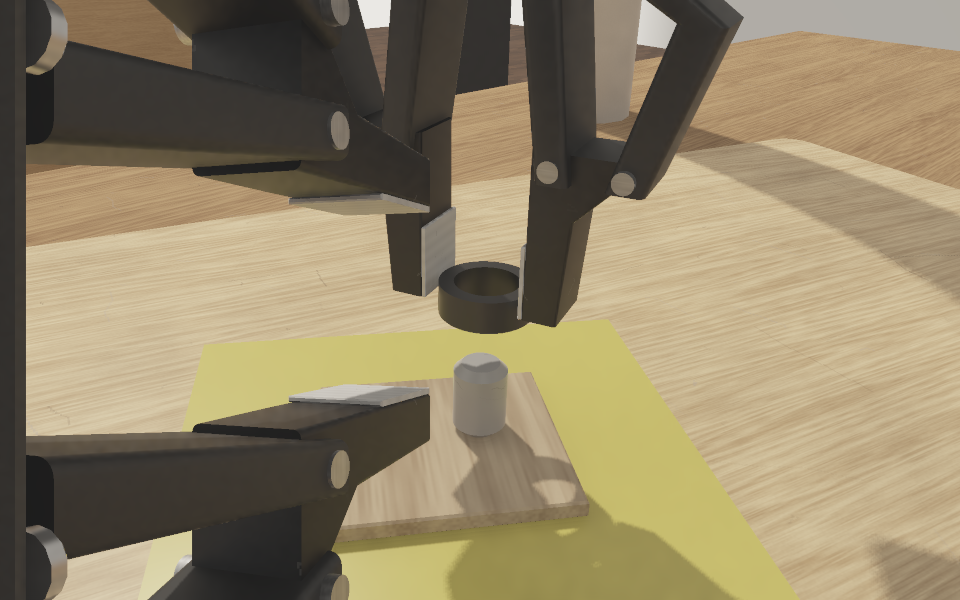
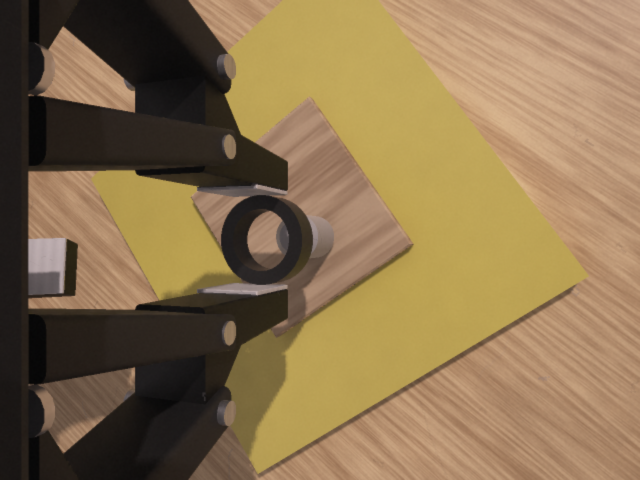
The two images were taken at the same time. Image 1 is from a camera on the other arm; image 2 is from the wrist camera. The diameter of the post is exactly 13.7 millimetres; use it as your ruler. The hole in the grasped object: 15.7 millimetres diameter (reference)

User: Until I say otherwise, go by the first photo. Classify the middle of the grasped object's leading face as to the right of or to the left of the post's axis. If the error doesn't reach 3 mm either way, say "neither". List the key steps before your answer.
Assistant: Leading end at (486, 311), post at (481, 362)
Gap along the axis ≈ 14.5 mm
Pushed straight on, it lands at (484, 363)
Its miss has a component of 3.3 px right
Scale that way ≈ 4.04 px/mm
Offset = 3.3 / 4.04 = 0.8 mm
Answer: neither
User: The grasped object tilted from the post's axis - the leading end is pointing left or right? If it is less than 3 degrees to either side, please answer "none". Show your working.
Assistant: Leading end at (486, 311)
10 mm back along its center line: (487, 273)
If it were straight, that would be at (487, 273)
The difference has a component of 0.1 px right
At about 4.29 px/mm, that's 0.1 / 4.29 = 0.0 mm
Its tail end leans asin(0.0 / 10) = 0° that way
Answer: none
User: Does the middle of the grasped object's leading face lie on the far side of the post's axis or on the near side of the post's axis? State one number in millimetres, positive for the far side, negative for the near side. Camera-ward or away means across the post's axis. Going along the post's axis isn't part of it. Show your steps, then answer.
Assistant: The first photo: leading end at (486, 311), post at (481, 362)
The second photo: leading end at (273, 239), post at (294, 236)
Let g be the gap along the axis, d the offset away from the first photo's camera, and s the offset to the right in the first photo
s ≈ 0.8 mm
In the first photo it looks 12.2 mm out along the axis: 0.85 g + 0.52 d = 12.2
In the second photo it looks 5.6 mm out along the axis: 0.38 g - 0.84 d - 0.37 s = 5.6
Solving: g = 14.6 mm, d = -0.4 mm
Answer: -0.4
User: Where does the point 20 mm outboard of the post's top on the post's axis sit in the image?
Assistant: (483, 289)
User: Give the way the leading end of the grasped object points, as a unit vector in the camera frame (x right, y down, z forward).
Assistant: [-0.03, 0.89, 0.45]
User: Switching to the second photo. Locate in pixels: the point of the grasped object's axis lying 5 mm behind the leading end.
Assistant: (265, 239)
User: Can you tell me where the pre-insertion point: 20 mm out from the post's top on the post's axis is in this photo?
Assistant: (264, 236)
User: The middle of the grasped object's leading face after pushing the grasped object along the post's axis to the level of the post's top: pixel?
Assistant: (294, 239)
